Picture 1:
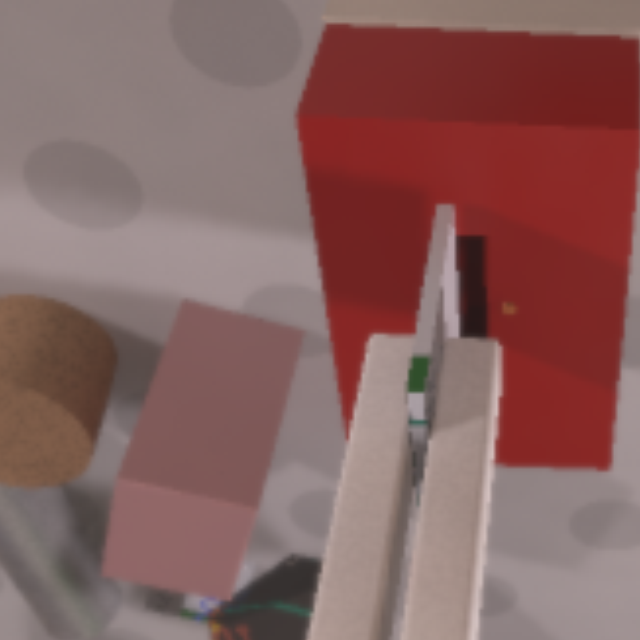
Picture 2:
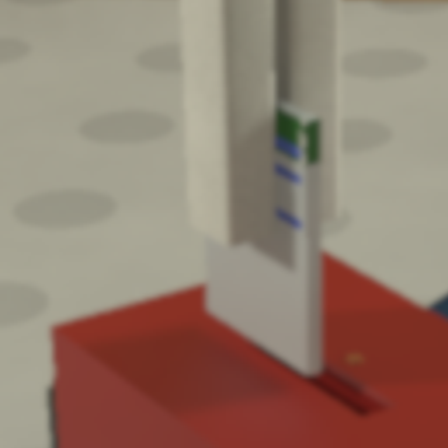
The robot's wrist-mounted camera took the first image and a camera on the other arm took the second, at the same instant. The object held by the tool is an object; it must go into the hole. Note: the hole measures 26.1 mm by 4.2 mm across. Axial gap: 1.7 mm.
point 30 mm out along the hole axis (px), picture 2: (316, 137)
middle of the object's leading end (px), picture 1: (448, 270)
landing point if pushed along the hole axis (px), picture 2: (263, 353)
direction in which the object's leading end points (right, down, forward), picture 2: [0.06, 0.84, 0.54]
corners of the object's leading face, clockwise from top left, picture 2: (207, 311), (221, 307), (322, 372), (307, 376)
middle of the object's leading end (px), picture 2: (262, 341)
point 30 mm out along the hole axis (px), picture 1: (450, 478)
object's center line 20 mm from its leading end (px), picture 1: (432, 381)
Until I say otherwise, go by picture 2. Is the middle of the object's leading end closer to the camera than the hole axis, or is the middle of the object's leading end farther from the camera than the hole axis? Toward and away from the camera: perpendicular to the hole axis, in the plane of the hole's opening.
farther
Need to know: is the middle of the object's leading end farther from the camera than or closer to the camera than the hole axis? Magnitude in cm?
0.58 cm farther
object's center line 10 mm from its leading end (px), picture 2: (261, 266)
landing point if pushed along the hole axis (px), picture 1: (450, 261)
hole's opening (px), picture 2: (317, 371)
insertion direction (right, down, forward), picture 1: [0.03, -0.69, 0.72]
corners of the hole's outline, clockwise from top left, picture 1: (453, 237), (484, 238), (487, 368), (459, 366)
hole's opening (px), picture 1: (471, 306)
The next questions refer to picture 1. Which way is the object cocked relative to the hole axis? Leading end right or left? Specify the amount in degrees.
0.0°
